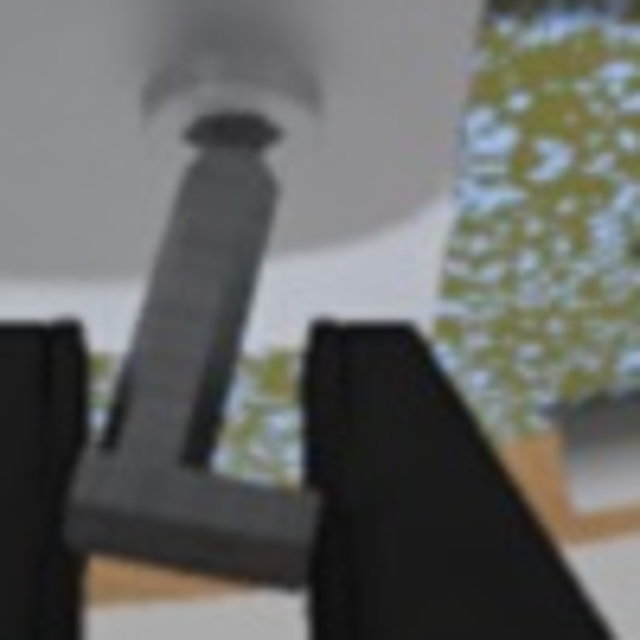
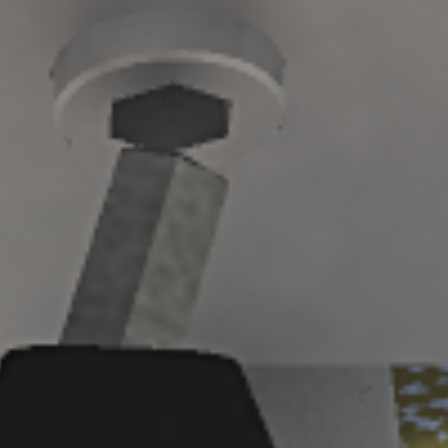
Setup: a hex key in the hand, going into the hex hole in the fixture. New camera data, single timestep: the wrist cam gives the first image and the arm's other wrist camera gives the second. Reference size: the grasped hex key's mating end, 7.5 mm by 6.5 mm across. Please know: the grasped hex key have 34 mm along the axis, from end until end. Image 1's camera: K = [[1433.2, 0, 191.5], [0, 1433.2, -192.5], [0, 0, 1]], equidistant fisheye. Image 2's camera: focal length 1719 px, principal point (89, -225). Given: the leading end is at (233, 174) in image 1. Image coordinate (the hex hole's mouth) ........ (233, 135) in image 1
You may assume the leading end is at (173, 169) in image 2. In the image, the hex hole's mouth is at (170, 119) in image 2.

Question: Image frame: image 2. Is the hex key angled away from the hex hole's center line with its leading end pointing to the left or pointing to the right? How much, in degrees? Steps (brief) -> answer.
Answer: Leading end at (173, 169)
10 mm back along its center line: (123, 336)
If it were straight, that would be at (182, 334)
The difference has a component of 59.6 px to the left
At about 18.14 px/mm, that's 59.6 / 18.14 = 3.3 mm
Its tail end leans asin(3.3 / 10) = 19° that way, so its leading end points to the right
Answer: right, 19°

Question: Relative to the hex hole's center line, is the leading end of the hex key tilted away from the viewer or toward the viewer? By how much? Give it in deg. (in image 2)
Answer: toward, 9°
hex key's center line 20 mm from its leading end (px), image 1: (175, 381)
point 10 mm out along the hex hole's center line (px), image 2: (178, 276)
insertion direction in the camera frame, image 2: [-0.01, -0.75, 0.67]
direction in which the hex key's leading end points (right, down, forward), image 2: [0.31, -0.81, 0.50]
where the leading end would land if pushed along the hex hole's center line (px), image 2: (170, 119)
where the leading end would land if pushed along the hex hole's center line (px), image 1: (233, 135)
